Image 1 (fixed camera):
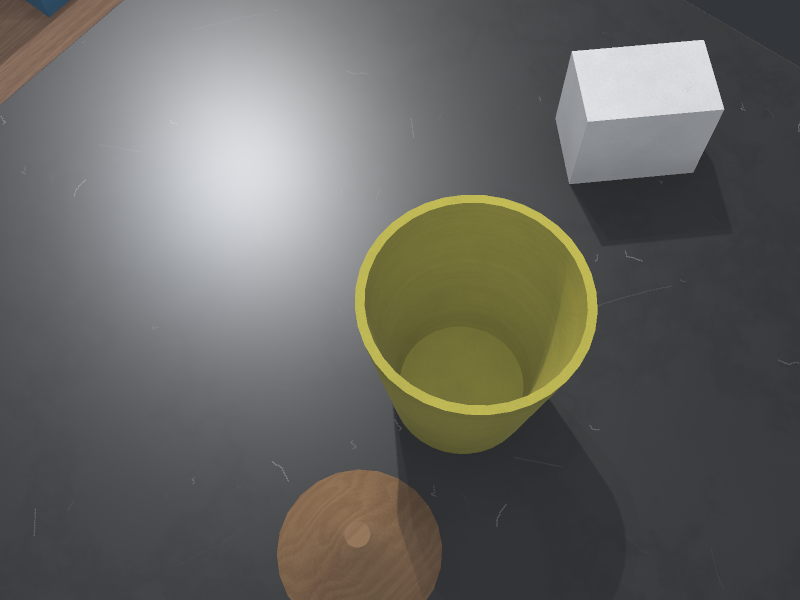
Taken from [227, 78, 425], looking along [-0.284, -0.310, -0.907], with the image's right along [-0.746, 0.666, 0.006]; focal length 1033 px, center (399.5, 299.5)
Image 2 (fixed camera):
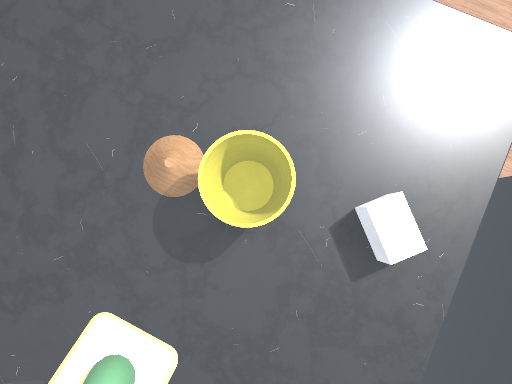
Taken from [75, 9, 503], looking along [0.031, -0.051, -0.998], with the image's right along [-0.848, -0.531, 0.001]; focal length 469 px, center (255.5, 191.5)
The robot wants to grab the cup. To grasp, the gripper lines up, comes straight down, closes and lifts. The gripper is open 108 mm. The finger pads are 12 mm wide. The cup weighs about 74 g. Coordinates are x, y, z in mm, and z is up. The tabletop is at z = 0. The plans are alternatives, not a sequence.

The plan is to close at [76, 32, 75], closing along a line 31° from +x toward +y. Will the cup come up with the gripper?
No.

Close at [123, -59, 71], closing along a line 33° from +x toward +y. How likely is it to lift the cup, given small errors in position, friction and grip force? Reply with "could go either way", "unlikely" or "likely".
unlikely

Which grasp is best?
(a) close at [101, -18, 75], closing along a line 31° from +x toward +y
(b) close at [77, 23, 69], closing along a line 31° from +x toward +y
(a)

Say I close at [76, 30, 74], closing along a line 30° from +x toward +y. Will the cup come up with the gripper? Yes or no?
No

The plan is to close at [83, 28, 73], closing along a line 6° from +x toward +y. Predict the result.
A finger catches its edge, and pushes it aside.

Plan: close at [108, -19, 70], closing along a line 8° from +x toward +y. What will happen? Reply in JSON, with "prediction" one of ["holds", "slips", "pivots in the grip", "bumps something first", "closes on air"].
{"prediction": "holds"}

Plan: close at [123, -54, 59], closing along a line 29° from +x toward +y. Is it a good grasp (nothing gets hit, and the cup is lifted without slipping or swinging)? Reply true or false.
false
